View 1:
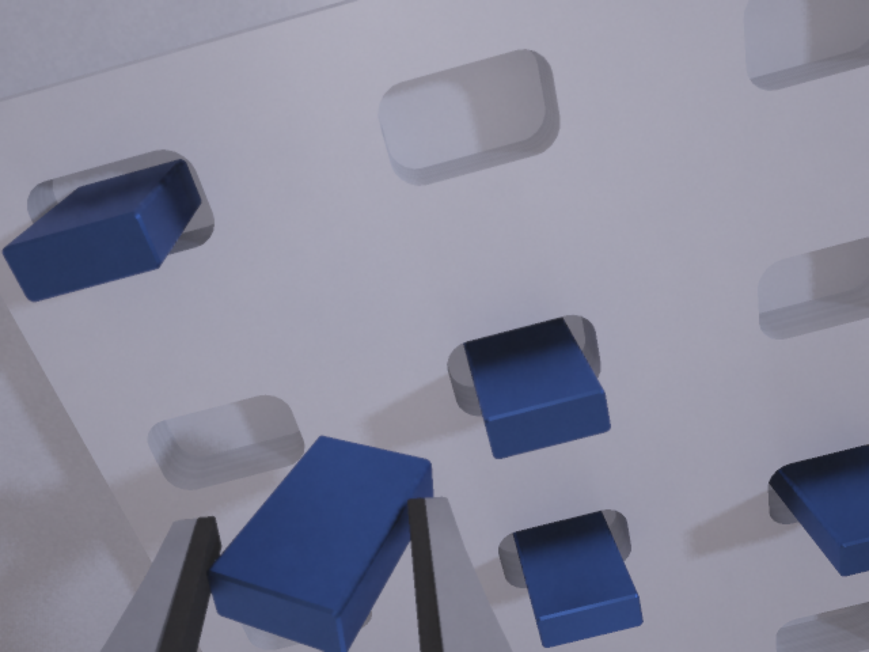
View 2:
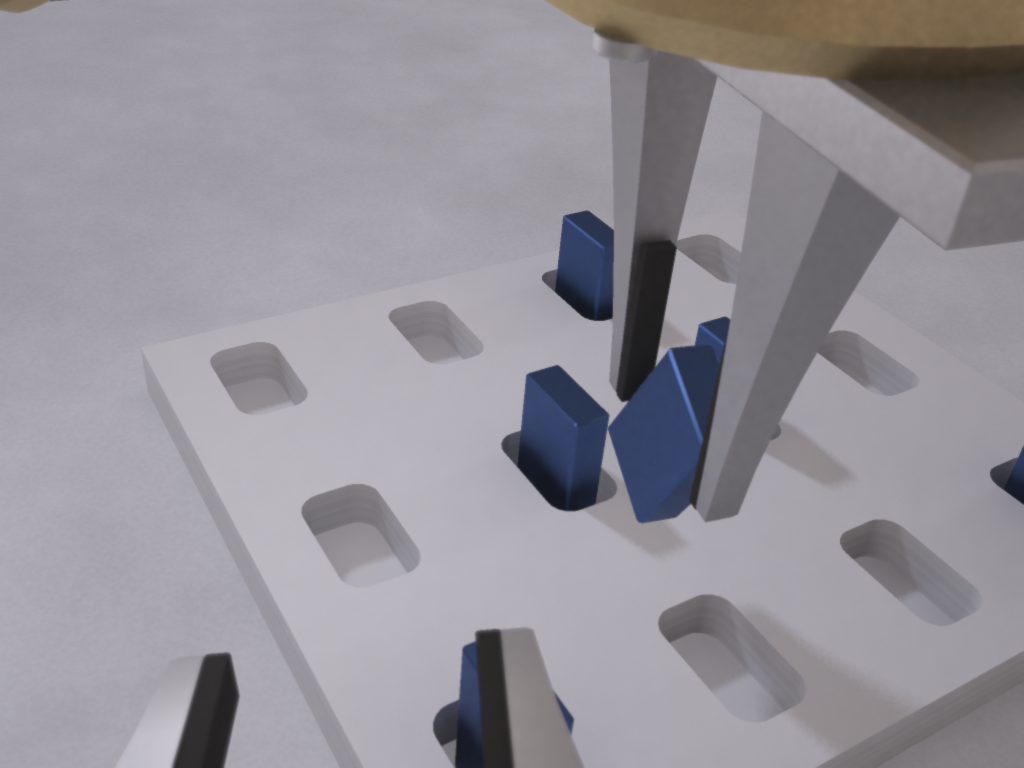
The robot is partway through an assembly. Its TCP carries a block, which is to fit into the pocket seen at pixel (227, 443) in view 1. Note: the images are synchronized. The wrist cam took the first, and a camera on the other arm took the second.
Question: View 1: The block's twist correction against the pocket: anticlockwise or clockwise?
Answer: The twist correction is anticlockwise.

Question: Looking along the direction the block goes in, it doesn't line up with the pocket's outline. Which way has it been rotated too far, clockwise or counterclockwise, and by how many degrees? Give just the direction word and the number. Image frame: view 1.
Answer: clockwise 11

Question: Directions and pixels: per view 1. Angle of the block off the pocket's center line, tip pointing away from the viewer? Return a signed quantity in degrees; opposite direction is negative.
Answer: -10

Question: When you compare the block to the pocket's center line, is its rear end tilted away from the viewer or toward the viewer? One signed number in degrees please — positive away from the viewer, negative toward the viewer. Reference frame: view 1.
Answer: 10

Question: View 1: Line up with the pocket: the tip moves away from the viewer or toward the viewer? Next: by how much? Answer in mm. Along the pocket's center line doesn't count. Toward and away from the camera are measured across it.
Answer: Away, 10.1 mm

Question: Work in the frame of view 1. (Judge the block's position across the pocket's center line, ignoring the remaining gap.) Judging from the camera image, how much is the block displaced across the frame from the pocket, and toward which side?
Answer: 18.7 mm toward the right

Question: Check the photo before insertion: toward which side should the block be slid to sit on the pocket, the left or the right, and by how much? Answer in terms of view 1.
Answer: The left, 18.7 mm

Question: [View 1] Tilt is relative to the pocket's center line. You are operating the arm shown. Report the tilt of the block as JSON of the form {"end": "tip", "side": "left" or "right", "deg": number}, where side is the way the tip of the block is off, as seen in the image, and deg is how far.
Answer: {"end": "tip", "side": "right", "deg": 25}

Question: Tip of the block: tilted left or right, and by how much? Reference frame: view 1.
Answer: Right by 25°
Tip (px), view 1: [376, 466]
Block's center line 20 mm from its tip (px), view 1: [285, 598]
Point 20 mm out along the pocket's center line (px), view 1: [198, 547]
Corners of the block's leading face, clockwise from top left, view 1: [318, 432], [432, 458], [435, 500], [325, 473]
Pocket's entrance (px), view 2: [730, 654]
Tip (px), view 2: [641, 471]
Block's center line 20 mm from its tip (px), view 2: [702, 405]
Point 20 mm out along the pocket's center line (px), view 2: [762, 544]
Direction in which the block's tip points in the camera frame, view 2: [-0.26, 0.47, 0.85]
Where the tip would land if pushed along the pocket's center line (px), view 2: [626, 553]
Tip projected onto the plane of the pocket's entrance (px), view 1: [374, 396]

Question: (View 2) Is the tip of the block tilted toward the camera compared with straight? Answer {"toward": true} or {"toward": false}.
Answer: {"toward": false}

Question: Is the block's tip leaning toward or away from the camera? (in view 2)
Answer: It's leaning away from the camera.
